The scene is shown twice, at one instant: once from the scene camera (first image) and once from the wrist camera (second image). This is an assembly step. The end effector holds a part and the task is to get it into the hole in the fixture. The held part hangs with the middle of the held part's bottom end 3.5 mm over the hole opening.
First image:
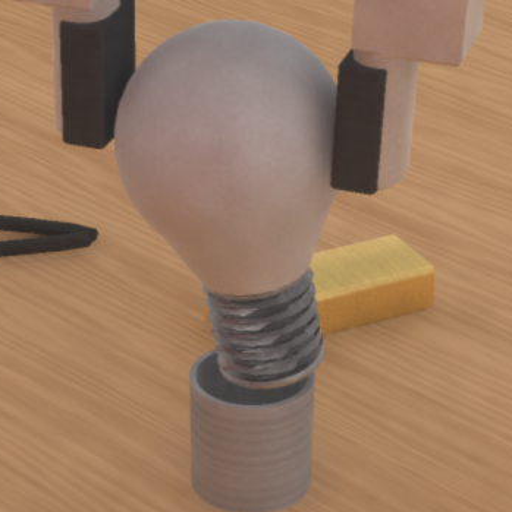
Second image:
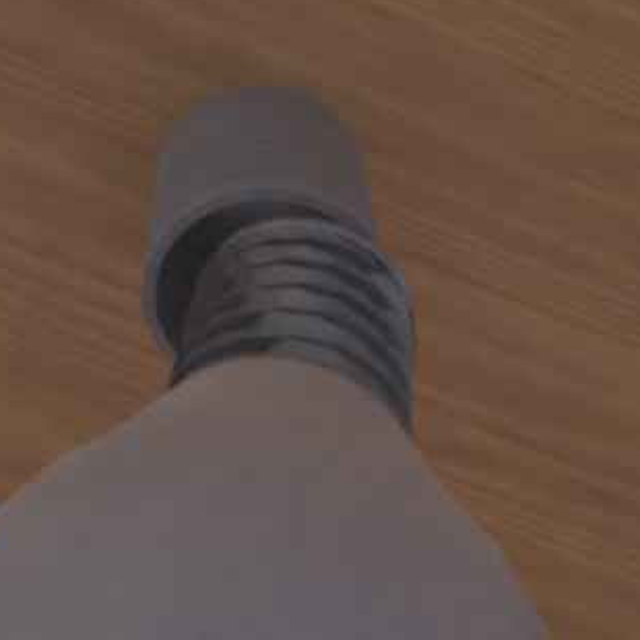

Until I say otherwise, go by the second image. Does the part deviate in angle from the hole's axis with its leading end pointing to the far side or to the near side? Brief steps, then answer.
If it were straight, the part would be seen about 34° from end-on
It's seen about 37° from end-on
Its tail end leans 37 - 34 = 3° to the far side, so its leading end points to the near side
=> Near side
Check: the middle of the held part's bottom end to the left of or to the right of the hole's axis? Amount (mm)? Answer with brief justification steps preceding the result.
Leading end at x=305, y=302, hole at x=266, y=298
Gap along the axis ≈ 3.5 mm
Pushed straight in, it lands at x=304, y=286
Its miss has a component of 38.6 px right
Scale that way ≈ 8.36 px/mm
Offset = 38.6 / 8.36 = 4.6 mm
=> 4.6 mm right
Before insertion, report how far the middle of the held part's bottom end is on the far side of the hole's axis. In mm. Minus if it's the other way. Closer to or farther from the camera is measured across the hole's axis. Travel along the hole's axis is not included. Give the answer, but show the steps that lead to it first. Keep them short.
The second image: leading end at x=305, y=302, hole at x=266, y=298
The first image: leading end at x=272, y=361, hole at x=252, y=374
Let g be the gap along the axis, d the offset away from the second image's camera, and s the offset to the right in the second image
s ≈ 4.6 mm
In the second image it looks 0.7 mm out along the axis: 0.55 g + 0.83 d - 0.02 s = 0.7
In the first image it looks 3.1 mm out along the axis: 0.85 g - 0.51 d - 0.13 s = 3.1
Solving: g = 3.5 mm, d = -1.4 mm
=> -1.4
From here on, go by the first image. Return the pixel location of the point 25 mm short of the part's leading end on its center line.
x=255, y=269
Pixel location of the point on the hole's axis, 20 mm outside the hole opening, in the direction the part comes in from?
x=252, y=301
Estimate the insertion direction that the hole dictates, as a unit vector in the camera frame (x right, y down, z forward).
[-0.01, 0.80, 0.60]
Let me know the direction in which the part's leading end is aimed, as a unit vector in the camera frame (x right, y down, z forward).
[0.16, 0.79, 0.59]
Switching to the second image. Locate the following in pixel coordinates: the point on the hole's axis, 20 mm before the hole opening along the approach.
x=271, y=405
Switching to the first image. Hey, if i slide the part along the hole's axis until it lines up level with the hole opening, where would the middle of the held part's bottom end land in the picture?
x=272, y=374
